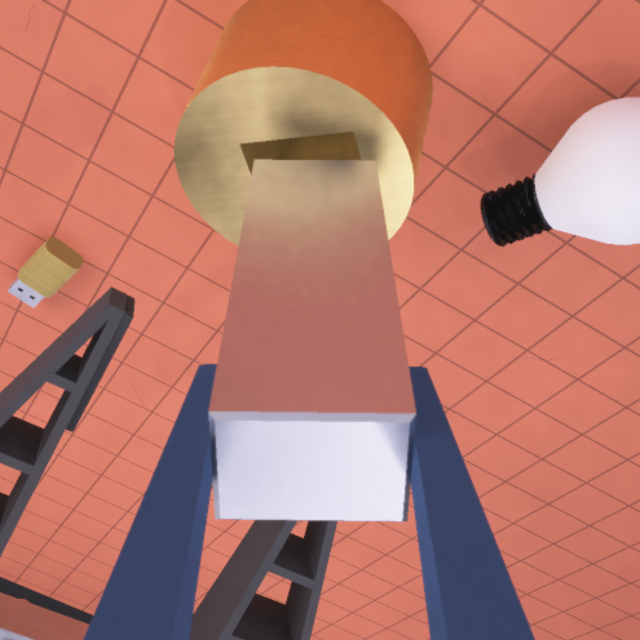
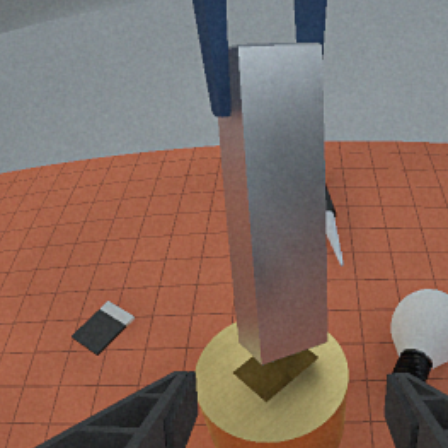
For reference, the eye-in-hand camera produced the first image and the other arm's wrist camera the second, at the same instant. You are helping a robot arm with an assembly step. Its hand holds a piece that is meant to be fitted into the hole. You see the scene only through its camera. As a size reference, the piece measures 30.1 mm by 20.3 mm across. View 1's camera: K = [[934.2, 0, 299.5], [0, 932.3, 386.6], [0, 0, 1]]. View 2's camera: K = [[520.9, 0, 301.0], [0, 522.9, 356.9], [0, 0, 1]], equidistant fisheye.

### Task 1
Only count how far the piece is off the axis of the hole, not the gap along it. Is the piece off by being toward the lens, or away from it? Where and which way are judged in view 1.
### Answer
Toward the lens, 2 mm.

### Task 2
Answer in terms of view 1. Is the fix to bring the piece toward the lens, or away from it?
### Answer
Away from the lens, 2 mm.

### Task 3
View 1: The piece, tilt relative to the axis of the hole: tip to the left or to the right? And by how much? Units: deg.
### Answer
5.5 degrees left

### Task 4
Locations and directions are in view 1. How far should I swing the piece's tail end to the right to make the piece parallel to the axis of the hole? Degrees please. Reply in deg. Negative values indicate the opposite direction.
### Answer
-5.5

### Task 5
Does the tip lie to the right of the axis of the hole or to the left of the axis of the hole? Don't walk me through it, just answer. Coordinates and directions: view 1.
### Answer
Right

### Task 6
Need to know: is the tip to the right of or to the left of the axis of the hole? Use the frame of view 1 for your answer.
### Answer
Right

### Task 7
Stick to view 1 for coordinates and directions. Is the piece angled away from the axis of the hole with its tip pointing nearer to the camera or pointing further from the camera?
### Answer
Further

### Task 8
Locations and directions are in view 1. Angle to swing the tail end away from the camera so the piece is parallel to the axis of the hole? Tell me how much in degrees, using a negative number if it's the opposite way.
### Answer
21.2

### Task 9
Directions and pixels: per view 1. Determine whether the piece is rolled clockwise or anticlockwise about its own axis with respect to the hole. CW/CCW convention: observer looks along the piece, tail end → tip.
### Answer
Clockwise

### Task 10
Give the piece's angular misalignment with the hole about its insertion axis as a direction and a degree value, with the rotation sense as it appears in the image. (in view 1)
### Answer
clockwise 13.5 deg
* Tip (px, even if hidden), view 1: [314, 197]
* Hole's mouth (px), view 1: [305, 171]
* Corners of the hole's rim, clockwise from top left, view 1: [239, 143], [353, 131], [371, 198], [262, 207]
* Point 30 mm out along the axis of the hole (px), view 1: [281, 248]
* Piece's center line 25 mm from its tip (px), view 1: [314, 236]
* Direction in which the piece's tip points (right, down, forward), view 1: [0.02, -0.53, 0.85]
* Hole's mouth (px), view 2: [275, 365]
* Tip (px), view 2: [283, 344]
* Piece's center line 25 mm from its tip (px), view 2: [279, 287]
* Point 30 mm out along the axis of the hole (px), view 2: [270, 318]
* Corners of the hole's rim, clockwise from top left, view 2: [232, 372], [284, 330], [319, 357], [266, 402]
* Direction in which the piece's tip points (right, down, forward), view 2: [0.03, 0.85, 0.53]
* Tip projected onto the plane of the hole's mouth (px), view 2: [284, 359]
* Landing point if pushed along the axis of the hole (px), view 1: [322, 171]

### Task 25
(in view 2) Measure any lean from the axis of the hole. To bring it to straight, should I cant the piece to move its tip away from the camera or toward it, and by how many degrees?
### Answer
Tip away from the camera, 21.8°

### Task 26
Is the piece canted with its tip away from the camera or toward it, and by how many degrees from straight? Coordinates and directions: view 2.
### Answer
Tip toward the camera, 21.8°
